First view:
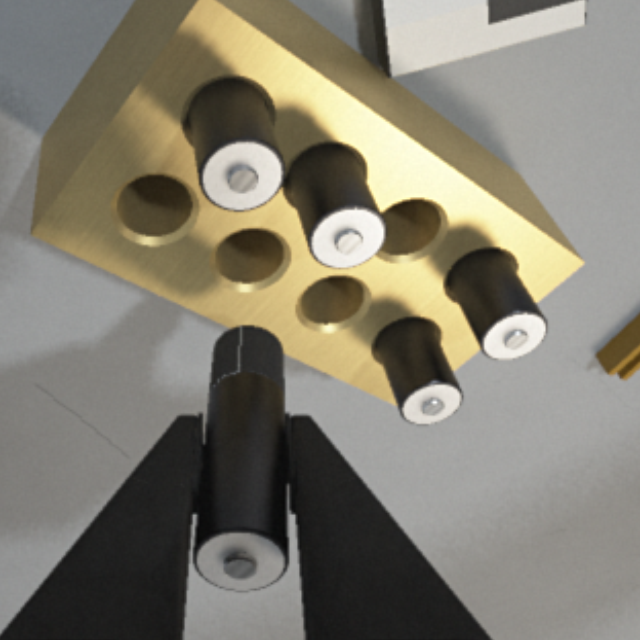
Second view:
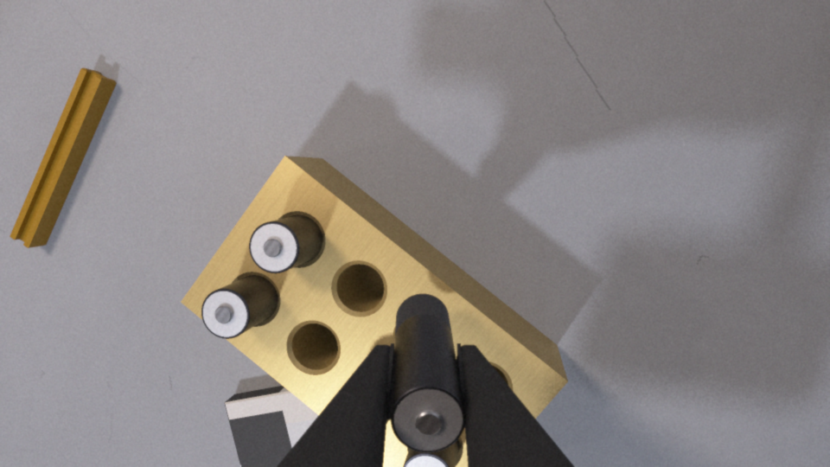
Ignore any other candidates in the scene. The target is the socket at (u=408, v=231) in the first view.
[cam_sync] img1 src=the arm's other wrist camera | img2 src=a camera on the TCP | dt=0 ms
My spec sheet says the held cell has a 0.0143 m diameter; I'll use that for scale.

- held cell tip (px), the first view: (248, 352)
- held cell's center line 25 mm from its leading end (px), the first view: (245, 441)
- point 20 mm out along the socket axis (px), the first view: (439, 294)
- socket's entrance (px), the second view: (313, 347)
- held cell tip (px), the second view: (422, 318)
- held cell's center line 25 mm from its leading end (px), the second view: (424, 360)
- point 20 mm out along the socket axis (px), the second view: (290, 369)
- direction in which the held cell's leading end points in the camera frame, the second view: [-0.03, -0.25, 0.97]
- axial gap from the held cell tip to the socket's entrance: 16.2 mm
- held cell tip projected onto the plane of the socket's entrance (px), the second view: (430, 304)
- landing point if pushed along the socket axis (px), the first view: (238, 299)
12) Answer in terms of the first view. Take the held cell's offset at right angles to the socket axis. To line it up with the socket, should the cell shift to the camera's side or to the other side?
the camera's side
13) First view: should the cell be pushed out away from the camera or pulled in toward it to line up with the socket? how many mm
pulled in toward the camera, 3.2 mm
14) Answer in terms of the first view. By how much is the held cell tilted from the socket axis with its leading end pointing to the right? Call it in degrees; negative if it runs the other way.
+6.2
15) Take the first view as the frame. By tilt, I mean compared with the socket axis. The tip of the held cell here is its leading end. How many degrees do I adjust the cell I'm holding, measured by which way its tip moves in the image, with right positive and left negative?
-6.2°
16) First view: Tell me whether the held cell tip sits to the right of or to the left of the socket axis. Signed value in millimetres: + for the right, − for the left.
-38.8
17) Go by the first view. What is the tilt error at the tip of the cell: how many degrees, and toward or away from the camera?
10.8° away from the camera
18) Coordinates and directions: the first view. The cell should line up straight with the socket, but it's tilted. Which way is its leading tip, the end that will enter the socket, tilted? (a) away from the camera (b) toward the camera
a
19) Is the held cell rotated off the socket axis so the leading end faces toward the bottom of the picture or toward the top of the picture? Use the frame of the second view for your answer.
up
